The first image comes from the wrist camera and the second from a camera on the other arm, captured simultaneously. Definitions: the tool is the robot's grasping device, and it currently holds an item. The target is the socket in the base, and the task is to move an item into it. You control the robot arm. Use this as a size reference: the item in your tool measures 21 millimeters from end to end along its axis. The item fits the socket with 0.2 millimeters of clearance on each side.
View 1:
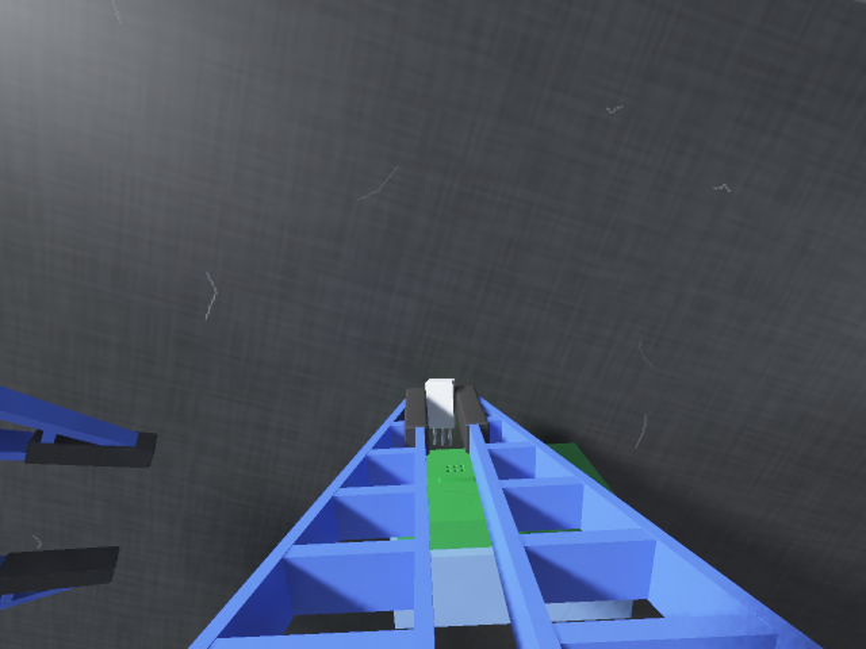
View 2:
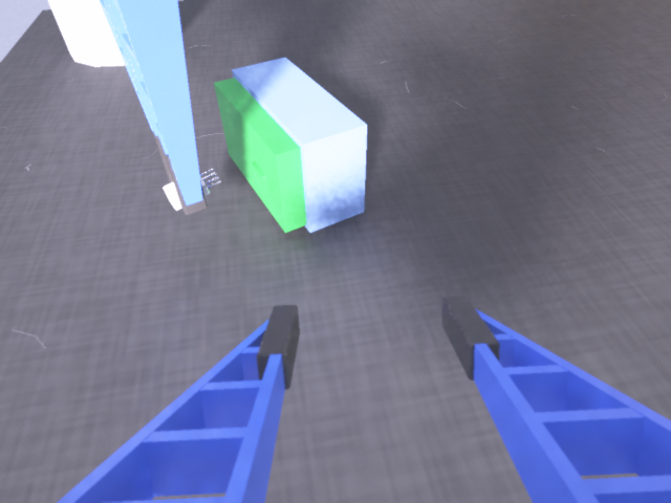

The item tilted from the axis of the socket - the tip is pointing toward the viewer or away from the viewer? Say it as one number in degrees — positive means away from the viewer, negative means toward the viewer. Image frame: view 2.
-7

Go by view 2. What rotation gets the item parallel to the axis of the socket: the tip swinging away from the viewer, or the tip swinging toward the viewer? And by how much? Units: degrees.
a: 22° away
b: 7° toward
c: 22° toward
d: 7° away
d

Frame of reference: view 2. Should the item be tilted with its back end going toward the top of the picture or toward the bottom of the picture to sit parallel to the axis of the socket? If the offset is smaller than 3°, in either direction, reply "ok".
Up

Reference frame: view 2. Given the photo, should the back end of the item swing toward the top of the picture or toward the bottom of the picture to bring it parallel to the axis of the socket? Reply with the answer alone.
Up

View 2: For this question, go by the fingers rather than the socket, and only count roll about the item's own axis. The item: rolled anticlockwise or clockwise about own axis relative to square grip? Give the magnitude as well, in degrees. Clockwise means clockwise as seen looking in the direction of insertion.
Clockwise, 12°

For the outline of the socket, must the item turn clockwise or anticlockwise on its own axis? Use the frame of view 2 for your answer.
Anticlockwise

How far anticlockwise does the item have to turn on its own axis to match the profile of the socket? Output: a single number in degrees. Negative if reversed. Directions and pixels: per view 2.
12

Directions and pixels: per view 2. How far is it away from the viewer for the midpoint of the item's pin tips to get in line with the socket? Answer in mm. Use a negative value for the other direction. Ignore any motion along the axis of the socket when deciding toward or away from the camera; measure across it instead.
11

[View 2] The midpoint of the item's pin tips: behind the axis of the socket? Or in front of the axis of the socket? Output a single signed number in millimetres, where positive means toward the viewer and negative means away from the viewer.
11
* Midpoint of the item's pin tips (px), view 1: [443, 443]
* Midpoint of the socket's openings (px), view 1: [455, 468]
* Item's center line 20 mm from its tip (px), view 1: [440, 384]
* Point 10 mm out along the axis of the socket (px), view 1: [454, 444]
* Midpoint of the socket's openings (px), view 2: [257, 179]
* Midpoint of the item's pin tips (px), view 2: [217, 175]
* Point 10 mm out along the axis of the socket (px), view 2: [236, 186]
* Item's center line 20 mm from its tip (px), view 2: [172, 197]
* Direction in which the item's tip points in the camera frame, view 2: [0.85, -0.48, 0.21]
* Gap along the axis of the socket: 18 mm
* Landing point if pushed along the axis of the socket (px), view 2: [258, 162]
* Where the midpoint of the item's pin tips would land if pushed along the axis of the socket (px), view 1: [445, 490]

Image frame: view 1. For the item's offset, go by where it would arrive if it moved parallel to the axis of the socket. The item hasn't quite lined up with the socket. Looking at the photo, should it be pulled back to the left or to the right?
It should be pulled back to the right.
